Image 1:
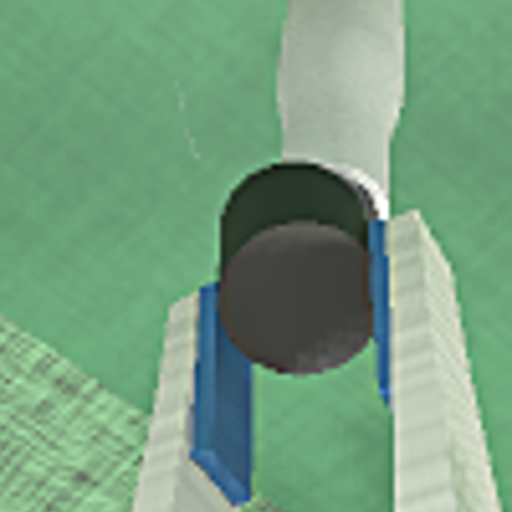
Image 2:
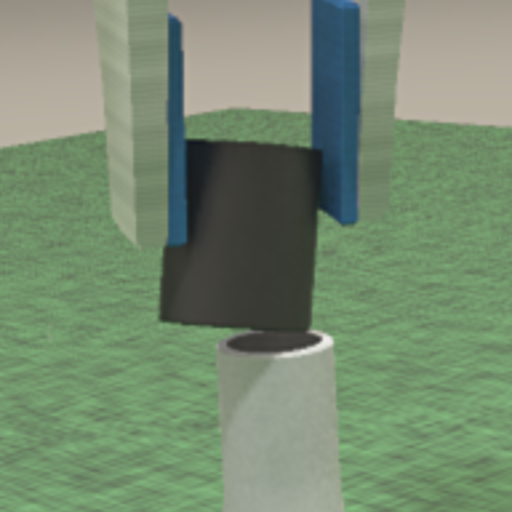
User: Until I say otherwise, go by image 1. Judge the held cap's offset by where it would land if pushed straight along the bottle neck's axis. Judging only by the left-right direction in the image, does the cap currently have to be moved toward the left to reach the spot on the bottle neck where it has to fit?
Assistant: No
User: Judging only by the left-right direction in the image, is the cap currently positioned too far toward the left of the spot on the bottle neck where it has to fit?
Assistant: Yes
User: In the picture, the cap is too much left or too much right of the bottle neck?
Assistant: Too much left
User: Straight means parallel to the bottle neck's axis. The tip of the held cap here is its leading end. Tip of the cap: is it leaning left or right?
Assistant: Left.
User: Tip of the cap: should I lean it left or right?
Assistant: Right.
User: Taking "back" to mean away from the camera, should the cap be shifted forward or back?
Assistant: forward
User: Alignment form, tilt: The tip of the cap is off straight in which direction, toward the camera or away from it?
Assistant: The tip is off straight by 13° away from the camera.
